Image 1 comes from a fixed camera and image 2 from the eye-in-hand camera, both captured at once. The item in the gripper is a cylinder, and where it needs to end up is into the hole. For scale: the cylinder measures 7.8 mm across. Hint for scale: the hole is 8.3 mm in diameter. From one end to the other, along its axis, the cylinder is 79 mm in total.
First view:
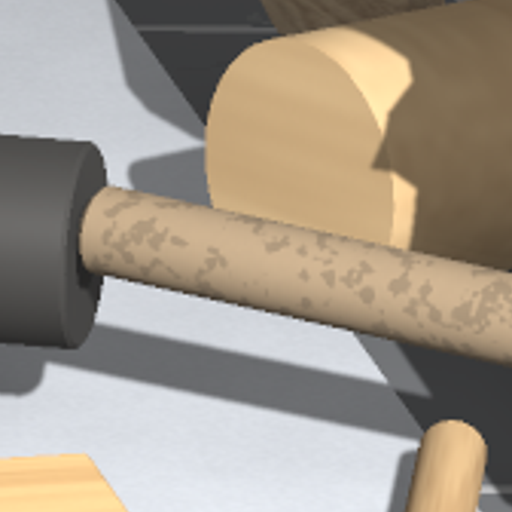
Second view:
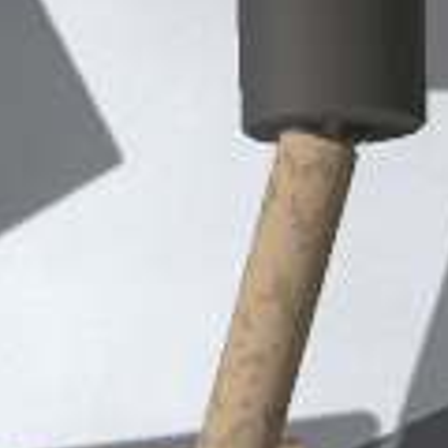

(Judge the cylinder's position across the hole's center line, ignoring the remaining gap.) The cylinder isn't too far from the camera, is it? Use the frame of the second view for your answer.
No, it isn't.
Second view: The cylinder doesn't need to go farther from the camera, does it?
Yes, it does.
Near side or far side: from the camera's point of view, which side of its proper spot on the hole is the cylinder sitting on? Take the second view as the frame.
Near side
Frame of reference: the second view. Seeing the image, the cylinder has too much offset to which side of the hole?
The left
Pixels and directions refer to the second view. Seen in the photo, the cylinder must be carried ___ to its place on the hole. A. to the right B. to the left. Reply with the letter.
A
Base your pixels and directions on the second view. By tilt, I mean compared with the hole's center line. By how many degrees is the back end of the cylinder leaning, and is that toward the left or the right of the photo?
17°, toward the left.
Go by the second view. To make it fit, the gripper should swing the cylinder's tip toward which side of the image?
Left
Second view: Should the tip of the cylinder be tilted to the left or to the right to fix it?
The tip should be tilted to the left.
